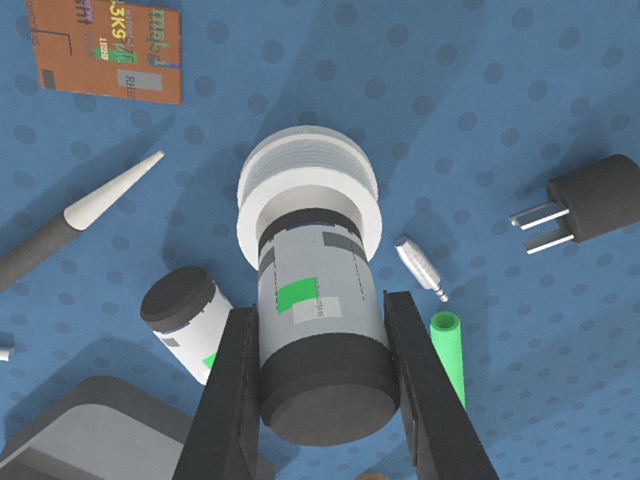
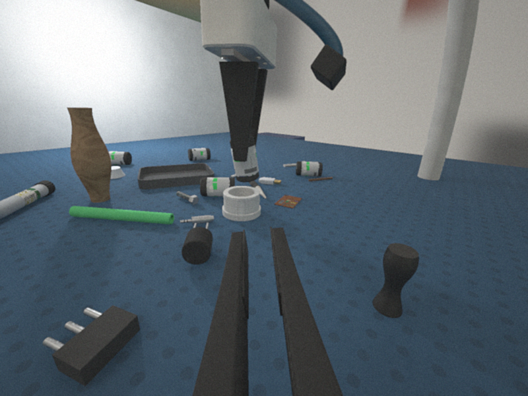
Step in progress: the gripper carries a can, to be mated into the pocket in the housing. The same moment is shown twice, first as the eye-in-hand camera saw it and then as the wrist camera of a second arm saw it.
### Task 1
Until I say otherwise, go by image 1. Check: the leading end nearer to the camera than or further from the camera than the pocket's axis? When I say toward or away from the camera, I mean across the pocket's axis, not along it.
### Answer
nearer
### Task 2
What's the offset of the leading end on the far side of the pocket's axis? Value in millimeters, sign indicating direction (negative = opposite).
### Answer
-8.9
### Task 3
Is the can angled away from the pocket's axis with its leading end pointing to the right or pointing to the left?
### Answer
left
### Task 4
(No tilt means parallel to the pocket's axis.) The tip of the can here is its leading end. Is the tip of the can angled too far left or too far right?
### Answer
Too far left
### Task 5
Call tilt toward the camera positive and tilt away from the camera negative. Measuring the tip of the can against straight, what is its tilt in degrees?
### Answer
+9°
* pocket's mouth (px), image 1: (310, 233)
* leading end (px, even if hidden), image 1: (309, 243)
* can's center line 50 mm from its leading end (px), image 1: (330, 398)
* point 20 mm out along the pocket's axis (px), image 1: (312, 269)
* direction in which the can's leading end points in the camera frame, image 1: [-0.12, -0.66, 0.74]
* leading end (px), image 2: (248, 178)
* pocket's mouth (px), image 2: (241, 191)
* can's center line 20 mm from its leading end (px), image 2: (245, 164)
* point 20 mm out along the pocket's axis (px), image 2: (241, 177)
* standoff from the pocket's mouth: 19.2 mm
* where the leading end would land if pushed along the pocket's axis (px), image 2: (248, 192)
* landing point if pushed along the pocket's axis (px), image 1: (307, 210)
